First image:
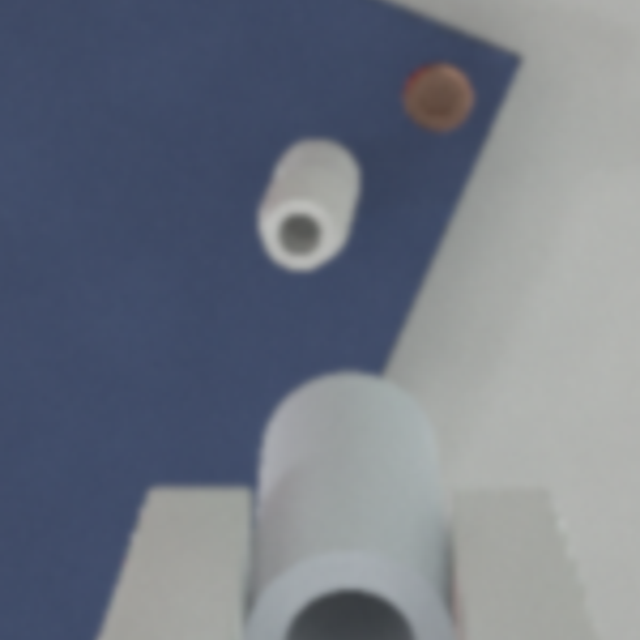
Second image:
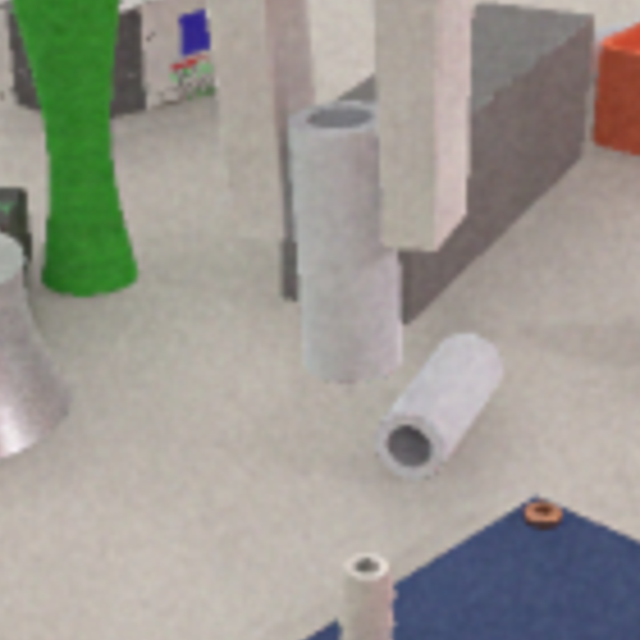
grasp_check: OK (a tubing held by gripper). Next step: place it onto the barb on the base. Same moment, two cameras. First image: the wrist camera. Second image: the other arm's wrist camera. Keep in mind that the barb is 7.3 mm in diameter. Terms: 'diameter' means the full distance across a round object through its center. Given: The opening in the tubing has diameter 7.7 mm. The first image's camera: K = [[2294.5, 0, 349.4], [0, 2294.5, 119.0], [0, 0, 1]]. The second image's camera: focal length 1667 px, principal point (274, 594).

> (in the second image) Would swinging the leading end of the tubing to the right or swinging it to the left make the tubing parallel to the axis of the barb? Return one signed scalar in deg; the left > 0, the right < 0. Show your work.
Leading end at (353, 362)
30 mm back along its center line: (340, 125)
If it were straight, that would be at (356, 126)
The difference has a component of 16.1 px to the left
At about 8.72 px/mm, that's 16.1 / 8.72 = 1.8 mm
Its tail end leans asin(1.8 / 30) = 3° that way, so its leading end points to the right
Answer: +3

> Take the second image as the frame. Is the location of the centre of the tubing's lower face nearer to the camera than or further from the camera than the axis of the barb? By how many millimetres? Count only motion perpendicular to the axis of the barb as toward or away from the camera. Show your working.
The second image: leading end at (353, 362), barb at (367, 566)
The first image: leading end at (349, 454), barb at (299, 234)
Let g be the gap along the axis, d the offset away from the second image's camera, and s the offset to the right in the second image
s ≈ -2.1 mm
In the second image it looks 25.4 mm out along the axis: 0.83 g + 0.56 d = 25.4
In the first image it looks 8.2 mm across the axis (right is positive): 0.6 d - 0.8 s = 8.2
Solving: g = 23.3 mm, d = 10.9 mm
Answer: Further, 10.9 mm

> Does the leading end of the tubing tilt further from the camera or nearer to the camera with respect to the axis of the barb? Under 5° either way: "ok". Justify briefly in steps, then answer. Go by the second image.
If it were straight, the tubing would be seen about 63° from end-on
It's seen about 65° from end-on
Its tail end leans 65 - 63 = 2° further from the camera, so its leading end points nearer to the camera
Answer: ok

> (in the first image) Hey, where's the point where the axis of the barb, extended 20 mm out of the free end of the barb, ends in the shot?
(274, 309)

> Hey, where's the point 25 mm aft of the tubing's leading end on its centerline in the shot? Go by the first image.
(349, 607)

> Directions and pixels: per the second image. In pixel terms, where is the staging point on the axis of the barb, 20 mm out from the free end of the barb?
(369, 428)

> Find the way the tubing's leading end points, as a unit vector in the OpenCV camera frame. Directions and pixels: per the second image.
[0.08, 0.84, 0.54]

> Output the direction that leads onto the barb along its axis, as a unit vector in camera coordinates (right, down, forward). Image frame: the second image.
[0.02, 0.82, 0.57]

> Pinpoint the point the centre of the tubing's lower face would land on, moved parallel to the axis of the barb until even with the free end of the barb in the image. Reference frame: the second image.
(351, 521)

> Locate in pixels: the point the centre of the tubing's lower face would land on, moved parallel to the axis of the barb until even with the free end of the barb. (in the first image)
(369, 350)
